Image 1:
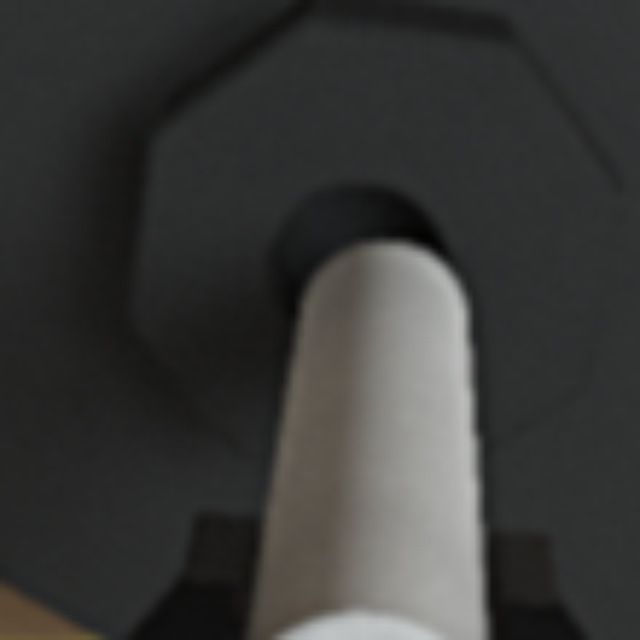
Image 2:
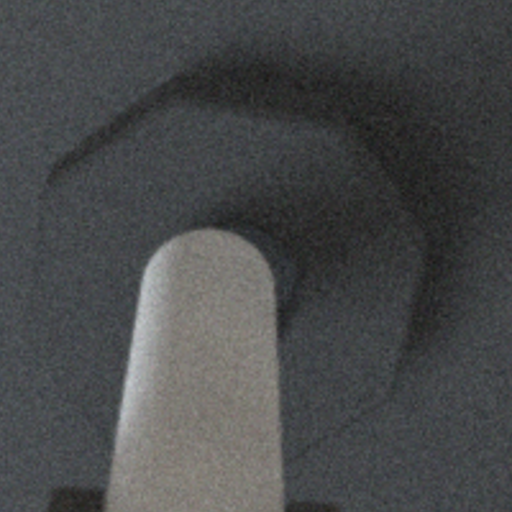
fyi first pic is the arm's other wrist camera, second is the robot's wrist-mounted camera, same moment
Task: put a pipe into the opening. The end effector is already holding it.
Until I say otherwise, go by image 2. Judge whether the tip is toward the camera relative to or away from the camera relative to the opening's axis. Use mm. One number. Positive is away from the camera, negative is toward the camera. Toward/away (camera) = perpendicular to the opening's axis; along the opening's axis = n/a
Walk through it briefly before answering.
Image 2: tip at [207, 291], opening at [231, 292]
Image 1: tip at [383, 320], opening at [357, 269]
Let g be the gap along the axis, d the offset away from image 2's camera, and s the offset to the right in image 2
s ≈ -3.1 mm
In image 2 it looks -0.1 mm out along the axis: 0.32 g + 0.95 d + 0.02 s = -0.1
In image 1 it looks 5.3 mm out along the axis: 0.32 g - 0.95 d + 0.07 s = 5.3
Solving: g = 8.6 mm, d = -2.9 mm
=> -2.9

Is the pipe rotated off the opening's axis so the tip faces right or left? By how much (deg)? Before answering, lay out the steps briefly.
Tip at [207, 291]
50 mm back along its center line: [197, 454]
If it were straight, that would be at [199, 441]
The difference has a component of 1.5 px left
At about 9.38 px/mm, that's 1.5 / 9.38 = 0.2 mm
Its rear end leans asin(0.2 / 50) = 0° that way
=> 0°

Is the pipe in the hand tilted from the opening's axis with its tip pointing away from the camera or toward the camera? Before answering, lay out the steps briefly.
Tip at [207, 291]
50 mm back along its center line: [197, 454]
If it were straight, that would be at [199, 441]
The difference has a component of 13.4 px away from the camera
At about 8.54 px/mm, that's 13.4 / 8.54 = 1.6 mm
Its rear end leans asin(1.6 / 50) = 2° that way, so its tip points toward the camera
=> toward
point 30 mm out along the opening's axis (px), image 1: [347, 366]
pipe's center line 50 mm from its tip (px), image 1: [374, 501]
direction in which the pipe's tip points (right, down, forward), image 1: [0.11, -0.32, 0.94]
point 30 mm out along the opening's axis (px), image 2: [229, 370]
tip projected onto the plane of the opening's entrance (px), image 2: [209, 272]
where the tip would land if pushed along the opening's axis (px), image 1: [384, 295]
